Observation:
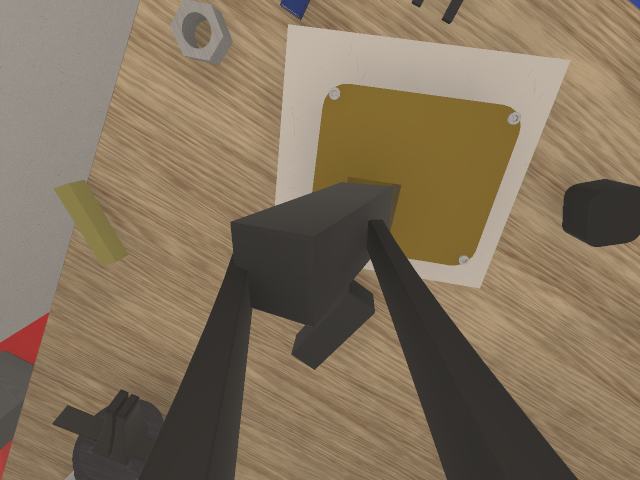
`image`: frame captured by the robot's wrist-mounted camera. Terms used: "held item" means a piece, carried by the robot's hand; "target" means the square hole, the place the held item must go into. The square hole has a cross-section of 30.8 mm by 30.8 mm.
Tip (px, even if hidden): (365, 209)
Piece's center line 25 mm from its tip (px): (349, 220)
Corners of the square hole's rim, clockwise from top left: (348, 176), (401, 184), (389, 234), (339, 226)
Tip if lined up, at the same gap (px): (370, 212)
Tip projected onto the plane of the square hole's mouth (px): (364, 203)
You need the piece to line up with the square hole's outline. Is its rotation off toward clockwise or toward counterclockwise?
It's off toward counterclockwise.
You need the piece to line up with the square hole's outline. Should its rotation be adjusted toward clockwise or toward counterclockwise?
It should be adjusted toward clockwise.
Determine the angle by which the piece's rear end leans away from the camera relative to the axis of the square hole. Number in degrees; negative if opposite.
-6
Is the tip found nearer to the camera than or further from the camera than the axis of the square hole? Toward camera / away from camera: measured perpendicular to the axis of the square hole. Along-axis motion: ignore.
Nearer
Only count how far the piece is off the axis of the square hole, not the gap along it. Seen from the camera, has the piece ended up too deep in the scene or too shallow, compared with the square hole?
Too shallow
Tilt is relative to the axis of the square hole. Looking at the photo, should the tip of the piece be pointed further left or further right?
It should be pointed further left.
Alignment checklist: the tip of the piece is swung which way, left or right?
right
